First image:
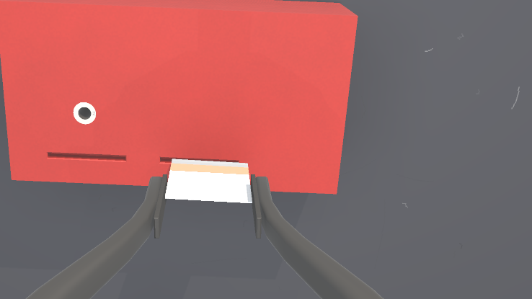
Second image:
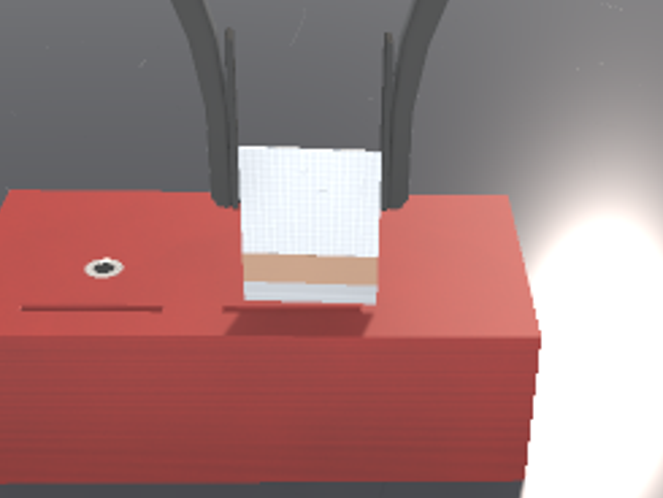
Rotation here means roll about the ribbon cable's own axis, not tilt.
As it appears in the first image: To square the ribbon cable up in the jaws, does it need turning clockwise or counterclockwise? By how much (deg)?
3 degrees counterclockwise
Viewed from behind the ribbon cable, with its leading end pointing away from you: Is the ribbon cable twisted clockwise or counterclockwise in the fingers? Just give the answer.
Clockwise
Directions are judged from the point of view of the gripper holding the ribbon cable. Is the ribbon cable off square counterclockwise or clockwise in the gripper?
Clockwise
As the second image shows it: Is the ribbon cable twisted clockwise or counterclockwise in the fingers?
Clockwise
